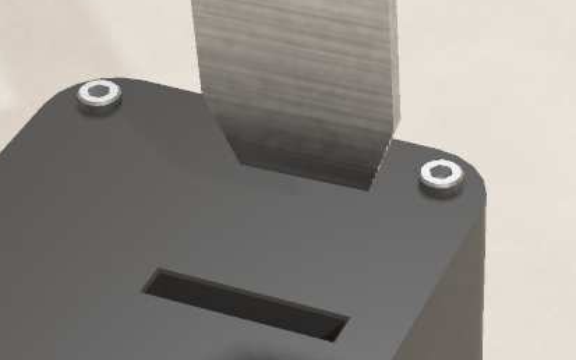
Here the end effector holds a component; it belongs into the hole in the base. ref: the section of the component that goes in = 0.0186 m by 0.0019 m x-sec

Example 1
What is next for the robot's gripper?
Swing the component's top 2 degrees further from the camera, pivoting on its bottom. Move the component 6.5 mm to the left. Then guide it straight in.

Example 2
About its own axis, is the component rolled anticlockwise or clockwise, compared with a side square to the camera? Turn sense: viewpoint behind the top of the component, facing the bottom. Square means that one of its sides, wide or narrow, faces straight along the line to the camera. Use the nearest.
clockwise

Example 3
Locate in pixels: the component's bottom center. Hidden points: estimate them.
(305, 174)

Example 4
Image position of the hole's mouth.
(244, 304)

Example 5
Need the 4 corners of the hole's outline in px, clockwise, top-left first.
(159, 270), (346, 318), (332, 340), (143, 290)

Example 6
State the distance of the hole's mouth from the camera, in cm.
21.2 cm

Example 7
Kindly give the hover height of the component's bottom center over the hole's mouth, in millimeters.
15.5 mm

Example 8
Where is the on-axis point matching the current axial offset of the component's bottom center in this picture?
(235, 176)

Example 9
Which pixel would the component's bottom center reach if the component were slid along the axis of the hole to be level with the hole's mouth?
(311, 302)
